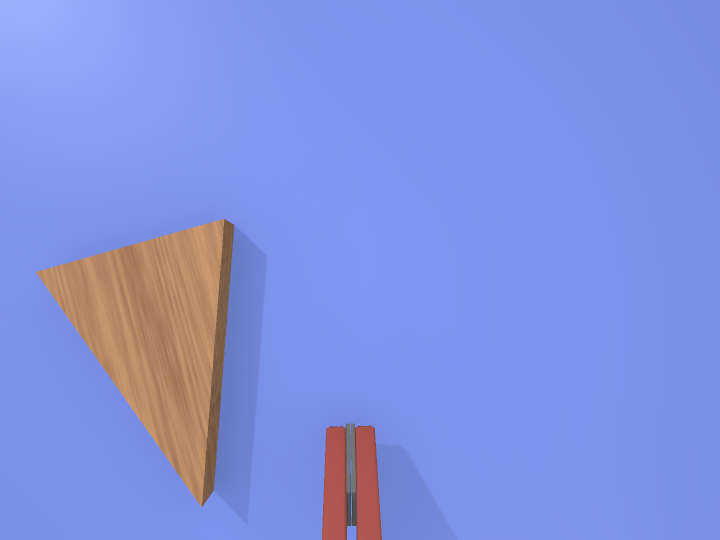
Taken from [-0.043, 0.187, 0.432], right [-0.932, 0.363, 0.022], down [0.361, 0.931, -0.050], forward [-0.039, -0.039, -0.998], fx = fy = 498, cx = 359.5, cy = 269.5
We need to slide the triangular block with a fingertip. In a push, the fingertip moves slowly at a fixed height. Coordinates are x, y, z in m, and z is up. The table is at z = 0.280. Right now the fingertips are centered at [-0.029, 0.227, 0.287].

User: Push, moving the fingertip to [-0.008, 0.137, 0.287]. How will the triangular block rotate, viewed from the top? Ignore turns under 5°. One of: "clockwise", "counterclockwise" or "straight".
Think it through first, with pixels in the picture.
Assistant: The push goes from [350, 440] to [174, 176].
In the picture, it goes mostly up.
The center of mass is at [162, 329].
The push's line passes right of the center of mass.
Pushing up, right of the center of mass, turns it counterclockwise.
Answer: counterclockwise
